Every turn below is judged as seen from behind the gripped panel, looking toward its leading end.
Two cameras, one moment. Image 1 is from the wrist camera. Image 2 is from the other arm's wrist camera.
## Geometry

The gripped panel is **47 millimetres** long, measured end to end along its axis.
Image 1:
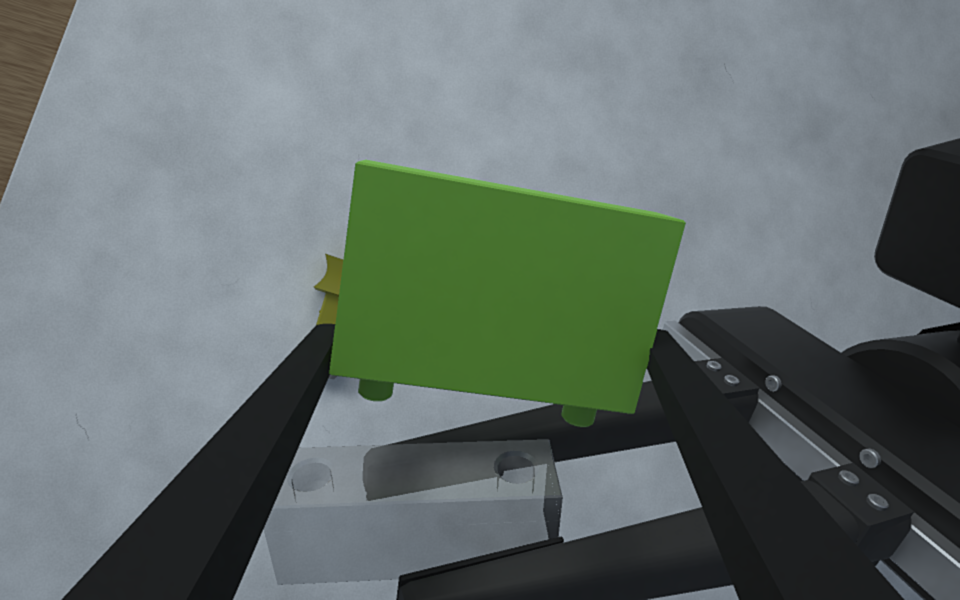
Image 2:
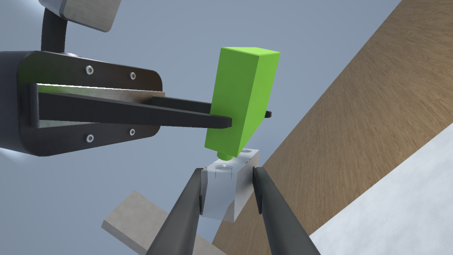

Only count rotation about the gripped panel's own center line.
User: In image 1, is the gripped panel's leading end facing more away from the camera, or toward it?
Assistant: Away
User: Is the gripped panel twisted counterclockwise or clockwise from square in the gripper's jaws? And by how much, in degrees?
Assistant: Counterclockwise, 7 degrees
